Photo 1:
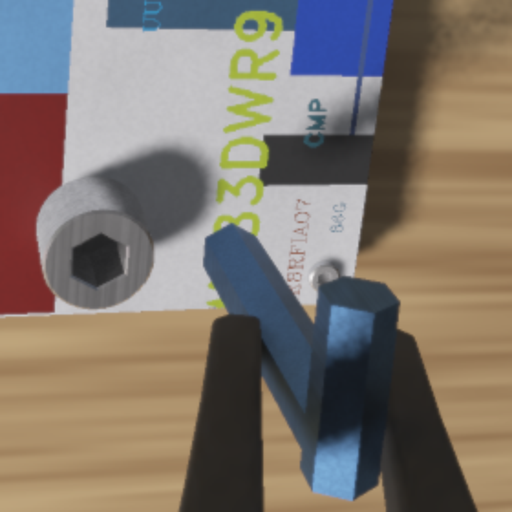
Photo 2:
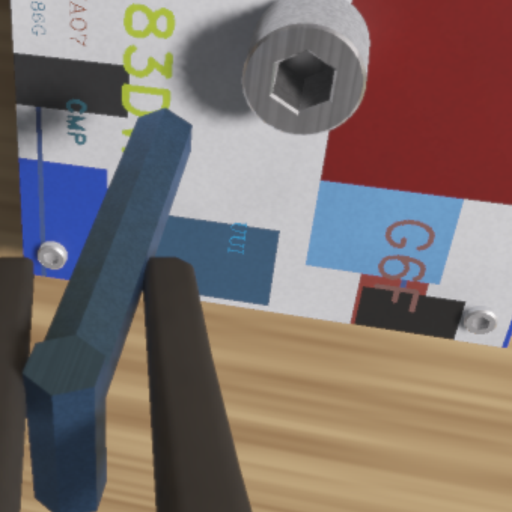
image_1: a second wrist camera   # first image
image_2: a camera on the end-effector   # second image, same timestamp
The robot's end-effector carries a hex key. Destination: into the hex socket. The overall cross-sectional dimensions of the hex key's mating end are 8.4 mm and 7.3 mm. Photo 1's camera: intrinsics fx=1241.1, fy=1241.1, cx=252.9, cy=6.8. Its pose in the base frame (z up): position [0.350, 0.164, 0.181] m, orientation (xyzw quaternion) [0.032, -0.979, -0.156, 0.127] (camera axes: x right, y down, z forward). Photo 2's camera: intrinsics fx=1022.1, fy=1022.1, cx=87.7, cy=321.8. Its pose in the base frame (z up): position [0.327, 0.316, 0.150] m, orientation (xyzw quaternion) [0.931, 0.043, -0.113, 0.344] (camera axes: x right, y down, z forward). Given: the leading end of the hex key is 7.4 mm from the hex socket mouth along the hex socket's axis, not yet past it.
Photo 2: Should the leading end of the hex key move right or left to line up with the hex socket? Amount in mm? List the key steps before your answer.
Leading end at [165, 132], hex socket at [302, 82]
Gap along the axis ≈ 7.4 mm
Pushed straight in, it lands at [175, 105]
Its miss has a component of 116.4 px left
Scale that way ≈ 7.47 px/mm
Offset = 116.4 / 7.47 = 15.6 mm
So: 15.6 mm right
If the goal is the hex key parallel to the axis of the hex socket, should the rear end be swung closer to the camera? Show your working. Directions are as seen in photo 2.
Leading end at [165, 132]
50 mm back along its center line: [57, 414]
If it were straight, that would be at [69, 389]
The difference has a component of 28.8 px farther from the camera
At about 7.06 px/mm, that's 28.8 / 7.06 = 4.1 mm
Its rear end leans asin(4.1 / 50) = 5° that way, so its leading end points closer to the camera
So: yes
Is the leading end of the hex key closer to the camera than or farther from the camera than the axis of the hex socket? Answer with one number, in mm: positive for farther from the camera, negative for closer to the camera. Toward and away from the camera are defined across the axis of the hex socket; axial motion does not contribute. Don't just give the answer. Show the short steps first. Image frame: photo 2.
Photo 2: leading end at [165, 132], hex socket at [302, 82]
Photo 1: leading end at [228, 249], hex socket at [99, 261]
Let g be the gap along the axis, d the offset away from photo 2's camera, and s the offset to the right in photo 2
s ≈ -15.6 mm
In photo 2 it looks 8.8 mm out along the axis: 0.45 g + 0.89 d + 0.11 s = 8.8
In photo 1 it looks 3.1 mm out along the axis: 0.51 g - 0.78 d - 0.36 s = 3.1
Solving: g = 7.4 mm, d = 8.1 mm
So: 8.1
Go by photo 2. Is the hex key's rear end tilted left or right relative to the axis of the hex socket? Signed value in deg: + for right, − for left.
-1
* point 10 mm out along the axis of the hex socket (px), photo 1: [108, 298]
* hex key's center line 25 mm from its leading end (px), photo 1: [280, 336]
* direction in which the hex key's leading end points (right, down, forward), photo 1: [-0.27, -0.24, 0.93]
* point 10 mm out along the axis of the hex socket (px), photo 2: [296, 119]
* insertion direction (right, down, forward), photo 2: [0.24, -0.63, 0.74]
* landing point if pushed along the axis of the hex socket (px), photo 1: [217, 223]
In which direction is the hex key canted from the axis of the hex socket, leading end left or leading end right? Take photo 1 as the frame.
left
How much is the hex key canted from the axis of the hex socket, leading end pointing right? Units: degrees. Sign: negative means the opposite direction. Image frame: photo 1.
-3
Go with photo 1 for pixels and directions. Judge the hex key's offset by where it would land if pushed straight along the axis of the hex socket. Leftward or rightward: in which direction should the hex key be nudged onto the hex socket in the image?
Leftward
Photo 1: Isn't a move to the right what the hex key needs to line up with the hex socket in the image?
No
